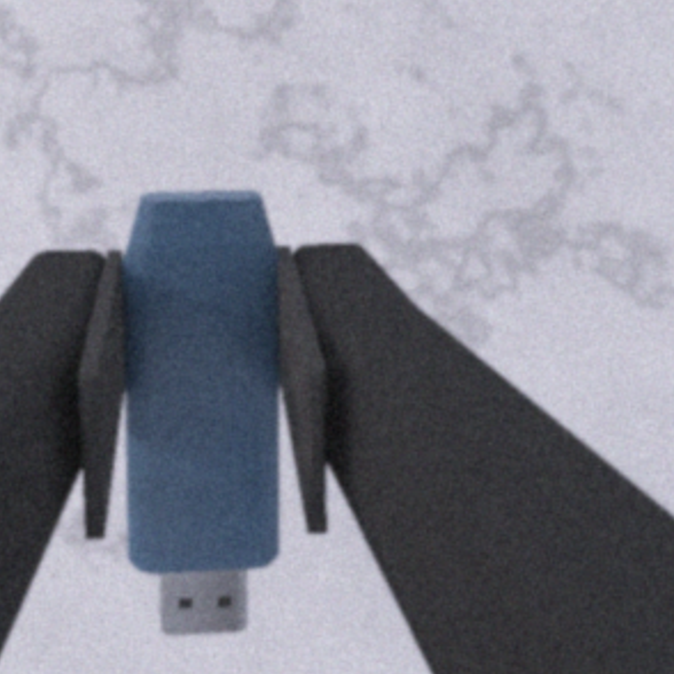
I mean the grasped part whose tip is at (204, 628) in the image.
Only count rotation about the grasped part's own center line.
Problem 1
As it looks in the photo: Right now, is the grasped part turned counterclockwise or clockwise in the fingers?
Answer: Counterclockwise
